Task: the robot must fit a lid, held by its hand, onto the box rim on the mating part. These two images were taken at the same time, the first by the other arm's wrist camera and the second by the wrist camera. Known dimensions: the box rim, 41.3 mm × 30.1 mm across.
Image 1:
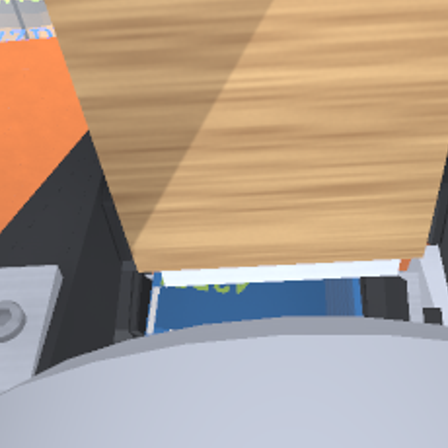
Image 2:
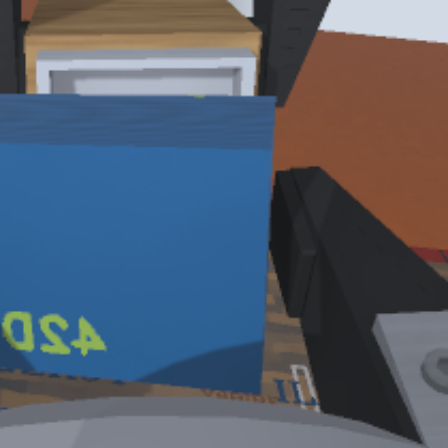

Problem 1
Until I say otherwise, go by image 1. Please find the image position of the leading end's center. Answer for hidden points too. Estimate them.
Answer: (259, 274)

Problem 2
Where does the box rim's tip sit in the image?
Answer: (277, 213)

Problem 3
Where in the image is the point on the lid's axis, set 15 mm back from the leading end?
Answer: (247, 308)

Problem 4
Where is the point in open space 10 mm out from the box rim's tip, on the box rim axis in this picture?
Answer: (278, 242)

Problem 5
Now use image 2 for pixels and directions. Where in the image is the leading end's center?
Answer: (126, 198)

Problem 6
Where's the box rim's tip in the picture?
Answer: (144, 135)

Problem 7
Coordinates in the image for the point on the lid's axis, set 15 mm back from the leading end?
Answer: (106, 236)

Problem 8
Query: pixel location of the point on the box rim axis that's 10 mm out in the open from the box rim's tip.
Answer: (148, 153)

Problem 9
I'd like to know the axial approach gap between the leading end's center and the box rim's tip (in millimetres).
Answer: 25

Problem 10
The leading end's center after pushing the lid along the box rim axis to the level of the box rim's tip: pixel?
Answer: (121, 147)

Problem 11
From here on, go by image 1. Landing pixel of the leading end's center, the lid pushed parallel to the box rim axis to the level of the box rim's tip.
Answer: (253, 204)

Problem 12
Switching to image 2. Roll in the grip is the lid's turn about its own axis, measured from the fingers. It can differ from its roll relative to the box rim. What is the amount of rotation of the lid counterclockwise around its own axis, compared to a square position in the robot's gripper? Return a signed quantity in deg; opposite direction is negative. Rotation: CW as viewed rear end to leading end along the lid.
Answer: -0.2

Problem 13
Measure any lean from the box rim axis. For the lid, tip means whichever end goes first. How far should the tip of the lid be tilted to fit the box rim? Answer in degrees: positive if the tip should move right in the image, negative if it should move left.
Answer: -13.7°

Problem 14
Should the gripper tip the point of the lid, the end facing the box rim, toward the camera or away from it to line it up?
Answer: Toward the camera

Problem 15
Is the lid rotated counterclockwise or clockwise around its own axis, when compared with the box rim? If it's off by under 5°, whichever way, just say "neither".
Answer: neither

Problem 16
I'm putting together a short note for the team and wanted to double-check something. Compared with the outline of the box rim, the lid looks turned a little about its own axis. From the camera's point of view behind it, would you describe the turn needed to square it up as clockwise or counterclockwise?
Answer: Clockwise

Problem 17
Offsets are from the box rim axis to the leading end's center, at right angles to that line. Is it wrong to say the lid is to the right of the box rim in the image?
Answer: Yes

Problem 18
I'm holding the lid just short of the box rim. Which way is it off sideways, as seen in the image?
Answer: Left.

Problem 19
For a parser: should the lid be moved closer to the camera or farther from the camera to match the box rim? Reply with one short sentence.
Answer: It should be moved closer to the camera.

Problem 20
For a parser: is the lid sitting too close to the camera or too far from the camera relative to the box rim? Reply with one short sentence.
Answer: It is too far from the camera.
